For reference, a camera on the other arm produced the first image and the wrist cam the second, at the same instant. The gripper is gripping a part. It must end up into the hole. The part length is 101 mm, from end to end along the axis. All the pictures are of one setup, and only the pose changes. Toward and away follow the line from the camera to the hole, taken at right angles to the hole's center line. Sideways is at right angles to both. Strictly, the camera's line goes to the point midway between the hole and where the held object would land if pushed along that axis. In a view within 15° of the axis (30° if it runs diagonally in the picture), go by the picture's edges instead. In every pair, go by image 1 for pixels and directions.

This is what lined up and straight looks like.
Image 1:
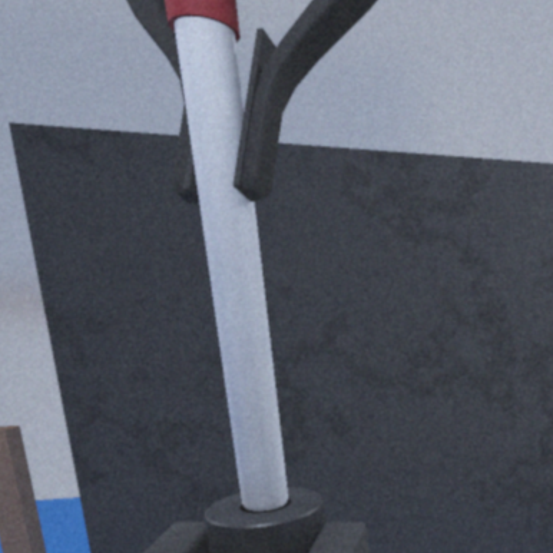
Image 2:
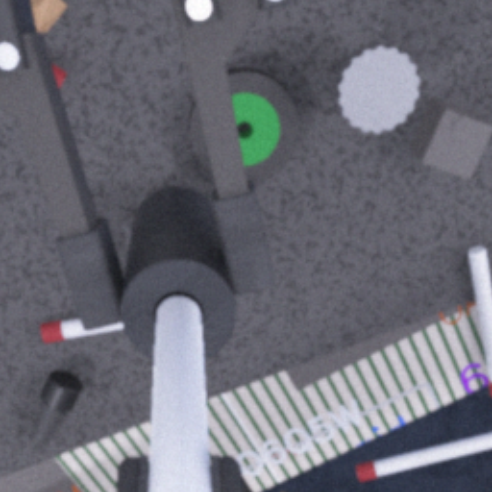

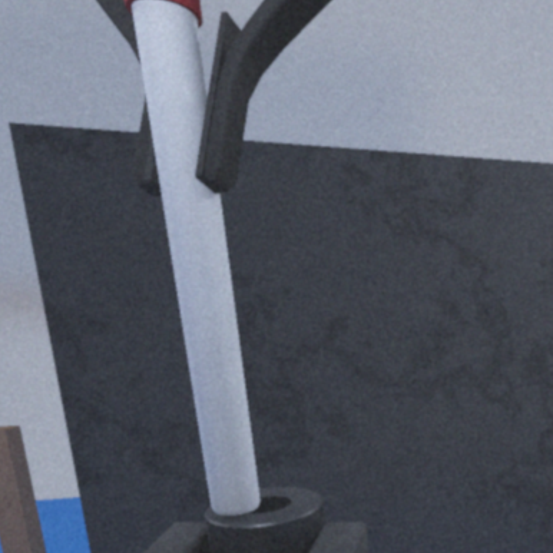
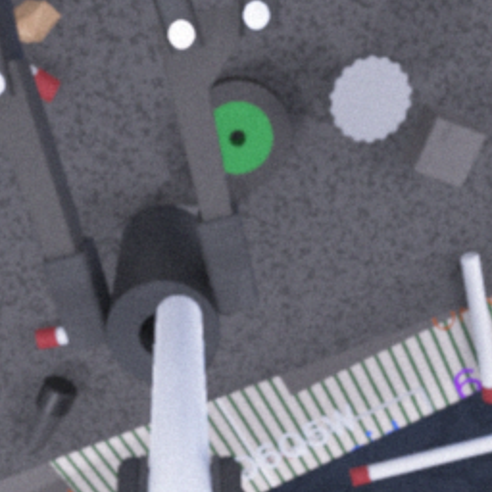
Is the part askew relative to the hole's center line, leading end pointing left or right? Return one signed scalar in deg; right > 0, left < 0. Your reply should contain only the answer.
0
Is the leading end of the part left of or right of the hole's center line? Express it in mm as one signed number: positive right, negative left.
-5.9
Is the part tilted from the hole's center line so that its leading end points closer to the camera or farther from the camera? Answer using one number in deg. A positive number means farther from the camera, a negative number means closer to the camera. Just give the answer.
0
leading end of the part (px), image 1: (236, 507)
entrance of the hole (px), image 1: (266, 504)

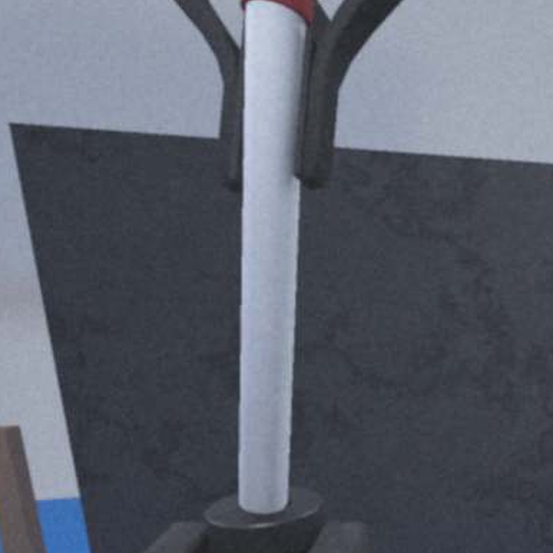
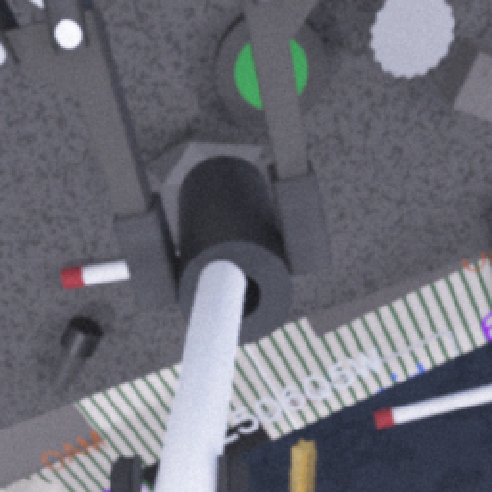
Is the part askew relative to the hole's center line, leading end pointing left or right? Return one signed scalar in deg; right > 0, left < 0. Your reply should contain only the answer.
-8
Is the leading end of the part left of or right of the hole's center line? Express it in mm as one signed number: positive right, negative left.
-0.6
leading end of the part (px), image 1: (263, 506)
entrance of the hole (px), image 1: (266, 504)

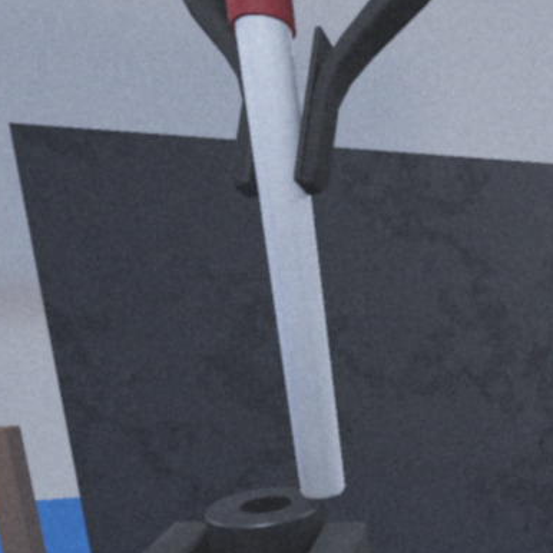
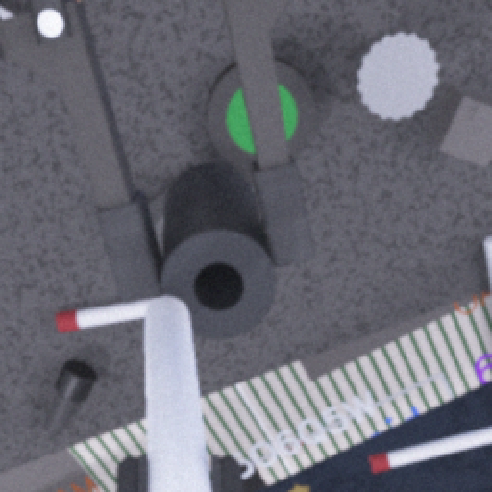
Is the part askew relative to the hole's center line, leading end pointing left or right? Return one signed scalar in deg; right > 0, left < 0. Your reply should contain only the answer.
2
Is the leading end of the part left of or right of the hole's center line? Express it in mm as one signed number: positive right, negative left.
12.5
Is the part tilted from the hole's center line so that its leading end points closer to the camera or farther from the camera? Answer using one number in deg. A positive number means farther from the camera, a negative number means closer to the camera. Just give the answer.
-1
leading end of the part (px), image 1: (323, 492)
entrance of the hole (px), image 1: (266, 504)

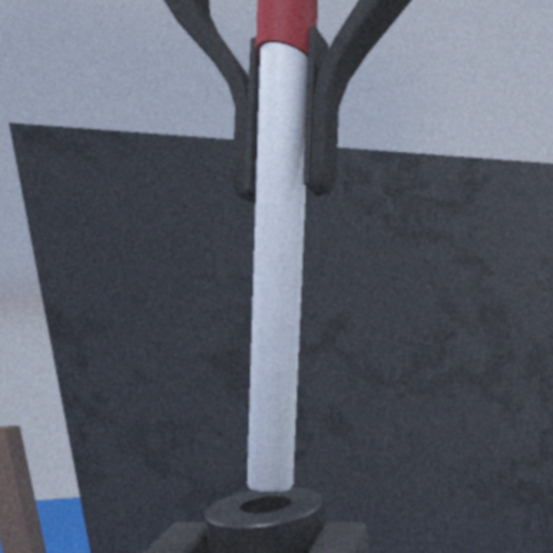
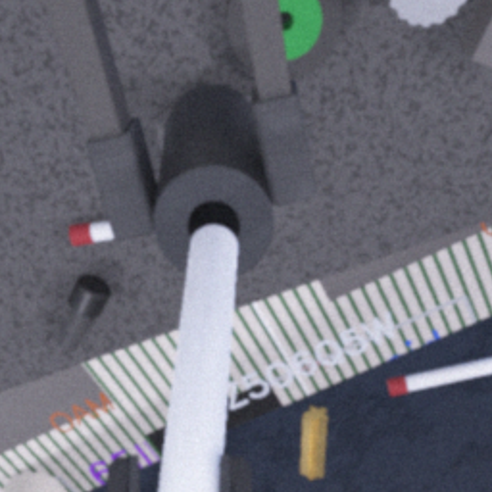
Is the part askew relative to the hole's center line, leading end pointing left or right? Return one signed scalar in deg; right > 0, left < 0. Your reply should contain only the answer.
-8
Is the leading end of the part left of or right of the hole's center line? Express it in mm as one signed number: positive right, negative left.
1.3
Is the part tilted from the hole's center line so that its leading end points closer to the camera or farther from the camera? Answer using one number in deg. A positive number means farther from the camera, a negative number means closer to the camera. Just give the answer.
-6
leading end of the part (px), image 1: (270, 487)
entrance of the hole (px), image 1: (266, 504)
